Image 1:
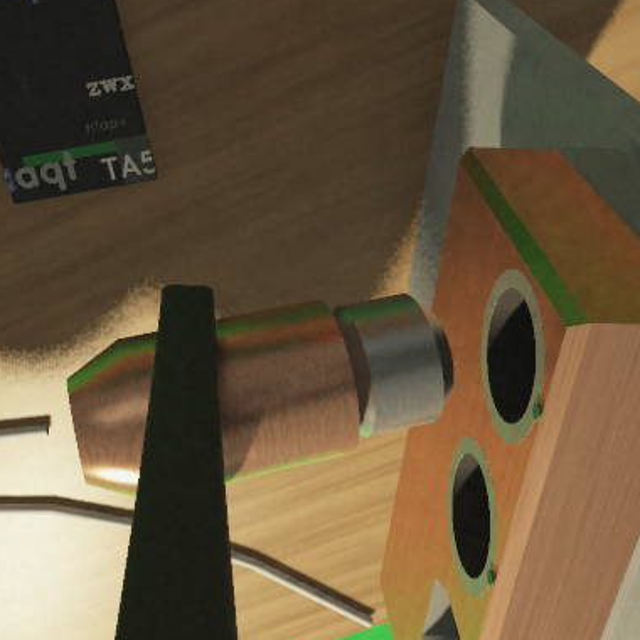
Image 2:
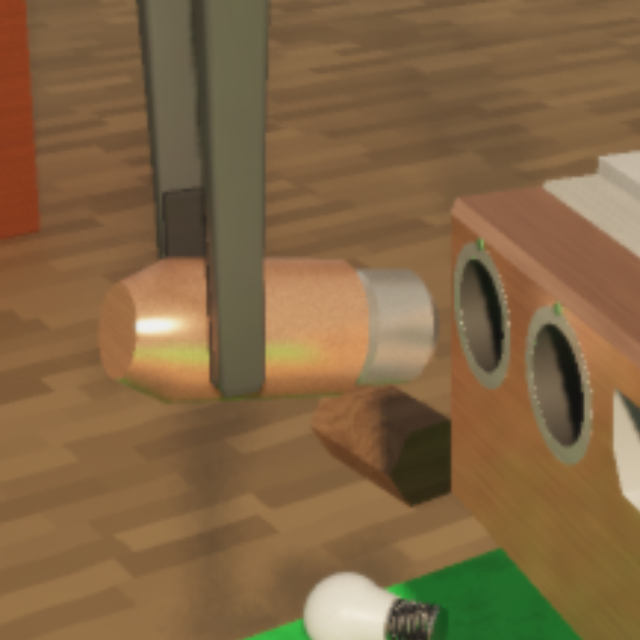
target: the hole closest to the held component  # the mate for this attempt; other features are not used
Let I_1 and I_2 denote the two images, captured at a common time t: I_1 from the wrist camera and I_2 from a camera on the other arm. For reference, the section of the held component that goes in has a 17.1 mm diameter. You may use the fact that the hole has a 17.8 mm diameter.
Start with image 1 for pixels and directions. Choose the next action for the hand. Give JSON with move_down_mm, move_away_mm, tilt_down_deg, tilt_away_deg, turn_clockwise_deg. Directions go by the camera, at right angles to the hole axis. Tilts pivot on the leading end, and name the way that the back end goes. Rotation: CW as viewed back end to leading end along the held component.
{"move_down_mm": 0.0, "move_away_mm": 0.0, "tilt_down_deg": -13, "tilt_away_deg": 5, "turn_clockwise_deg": 0}
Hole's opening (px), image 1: (509, 355)
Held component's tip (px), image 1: (433, 353)
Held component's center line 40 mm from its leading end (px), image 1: (132, 419)
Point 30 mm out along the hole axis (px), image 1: (283, 348)
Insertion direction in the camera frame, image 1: [1.00, 0.03, 0.05]
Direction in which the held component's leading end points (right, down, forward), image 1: [0.97, -0.19, 0.16]
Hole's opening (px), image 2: (481, 315)
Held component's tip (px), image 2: (418, 326)
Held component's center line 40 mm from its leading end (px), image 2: (165, 330)
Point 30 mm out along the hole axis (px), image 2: (289, 348)
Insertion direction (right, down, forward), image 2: [0.86, -0.10, 0.50]
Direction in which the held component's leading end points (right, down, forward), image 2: [0.75, 0.06, 0.65]
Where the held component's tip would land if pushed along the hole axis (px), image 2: (481, 315)
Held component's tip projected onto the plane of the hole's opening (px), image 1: (510, 355)
